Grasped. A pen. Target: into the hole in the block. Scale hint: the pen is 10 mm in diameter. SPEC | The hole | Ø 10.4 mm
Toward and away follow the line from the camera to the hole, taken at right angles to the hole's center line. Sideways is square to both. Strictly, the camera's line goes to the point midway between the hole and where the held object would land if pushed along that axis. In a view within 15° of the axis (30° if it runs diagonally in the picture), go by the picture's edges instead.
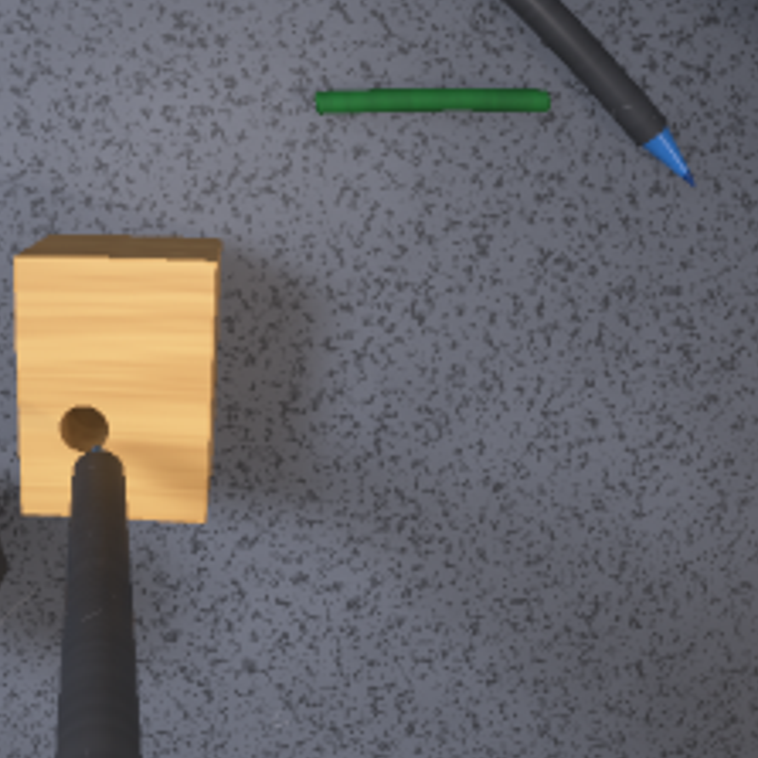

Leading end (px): (98, 447)
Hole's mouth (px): (84, 429)
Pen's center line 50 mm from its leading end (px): (98, 548)
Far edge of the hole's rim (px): (74, 450)
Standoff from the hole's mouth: 5 mm
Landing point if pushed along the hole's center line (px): (101, 440)
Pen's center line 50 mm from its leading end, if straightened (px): (56, 543)

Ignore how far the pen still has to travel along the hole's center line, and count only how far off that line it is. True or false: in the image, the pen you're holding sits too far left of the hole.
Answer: False

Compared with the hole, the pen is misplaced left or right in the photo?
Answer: Right

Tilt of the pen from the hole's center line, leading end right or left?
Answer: Left

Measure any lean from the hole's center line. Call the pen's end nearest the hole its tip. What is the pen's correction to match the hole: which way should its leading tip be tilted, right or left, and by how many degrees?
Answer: Right, 7 degrees

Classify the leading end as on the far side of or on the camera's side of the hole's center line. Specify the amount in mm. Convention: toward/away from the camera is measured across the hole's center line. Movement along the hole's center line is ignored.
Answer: Far side, 1 mm
